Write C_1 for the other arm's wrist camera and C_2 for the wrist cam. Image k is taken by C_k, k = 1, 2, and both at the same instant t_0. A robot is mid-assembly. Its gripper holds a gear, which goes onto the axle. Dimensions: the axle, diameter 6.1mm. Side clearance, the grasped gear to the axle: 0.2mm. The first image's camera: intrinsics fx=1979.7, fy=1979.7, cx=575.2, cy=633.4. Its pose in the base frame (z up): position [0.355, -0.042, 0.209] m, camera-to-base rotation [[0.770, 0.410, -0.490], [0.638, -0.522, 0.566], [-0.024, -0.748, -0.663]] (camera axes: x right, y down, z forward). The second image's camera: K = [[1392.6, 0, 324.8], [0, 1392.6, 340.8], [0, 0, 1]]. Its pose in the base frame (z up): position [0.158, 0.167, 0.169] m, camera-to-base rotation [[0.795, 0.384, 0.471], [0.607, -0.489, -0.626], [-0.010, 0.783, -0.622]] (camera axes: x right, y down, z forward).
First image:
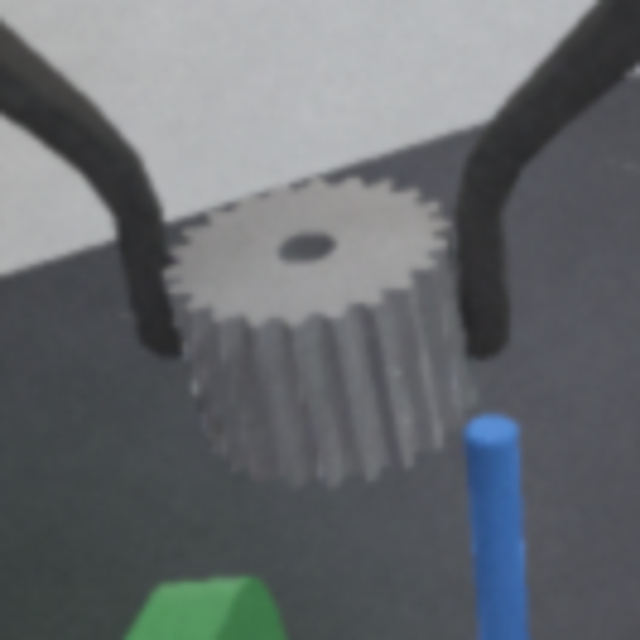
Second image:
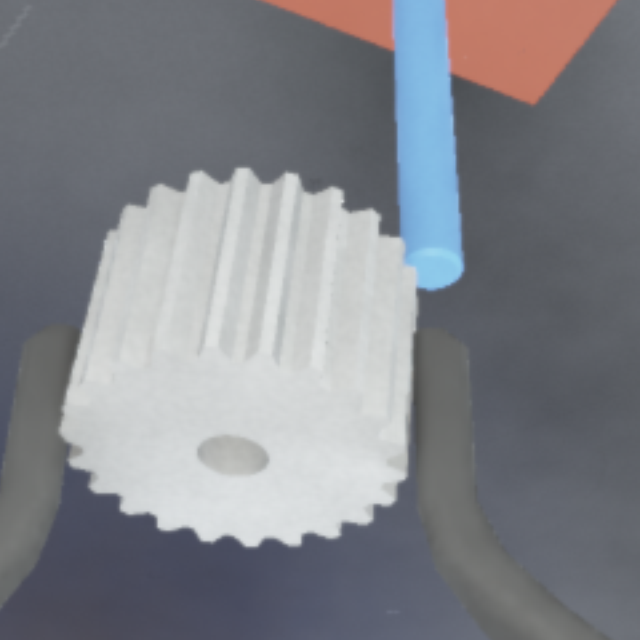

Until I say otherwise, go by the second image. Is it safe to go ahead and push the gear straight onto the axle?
No. Tilt the gear's back end 5° right, pivoting on its leading end. Shift the gear 16.9 mm right and 1.1 mm farther from the camera. Then guide it straight on.
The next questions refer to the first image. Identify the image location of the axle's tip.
(490, 428)
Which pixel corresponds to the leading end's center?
(340, 406)
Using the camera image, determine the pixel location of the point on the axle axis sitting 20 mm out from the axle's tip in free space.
(480, 275)
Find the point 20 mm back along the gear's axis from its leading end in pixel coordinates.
(307, 251)
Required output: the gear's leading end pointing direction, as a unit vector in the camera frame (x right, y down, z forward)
[0.10, 0.75, 0.65]
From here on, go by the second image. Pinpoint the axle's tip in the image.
(432, 272)
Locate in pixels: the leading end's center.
(260, 282)
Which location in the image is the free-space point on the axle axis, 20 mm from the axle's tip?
(440, 439)
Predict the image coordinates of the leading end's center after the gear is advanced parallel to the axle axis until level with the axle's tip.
(261, 265)
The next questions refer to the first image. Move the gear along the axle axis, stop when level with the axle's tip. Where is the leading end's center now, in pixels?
(343, 423)
